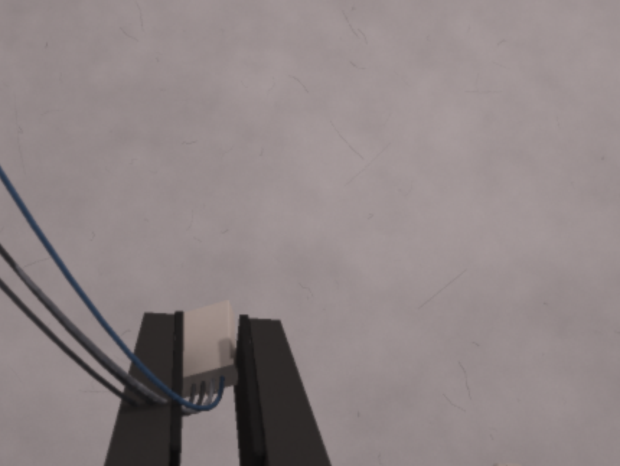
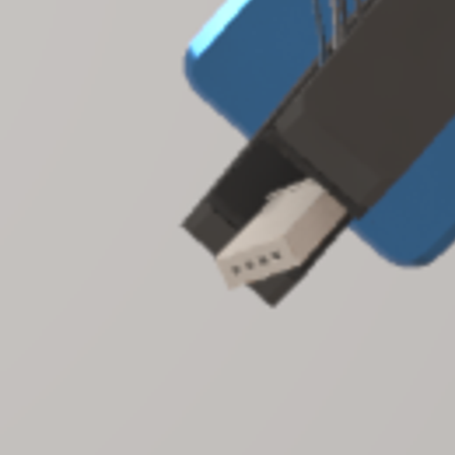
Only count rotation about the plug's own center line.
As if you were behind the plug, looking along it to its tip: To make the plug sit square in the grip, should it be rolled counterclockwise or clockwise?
Clockwise
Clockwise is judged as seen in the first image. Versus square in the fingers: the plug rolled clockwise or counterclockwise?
Counterclockwise
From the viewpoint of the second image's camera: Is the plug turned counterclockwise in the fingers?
No
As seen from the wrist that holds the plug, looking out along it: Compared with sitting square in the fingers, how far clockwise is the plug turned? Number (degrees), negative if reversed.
-23.0
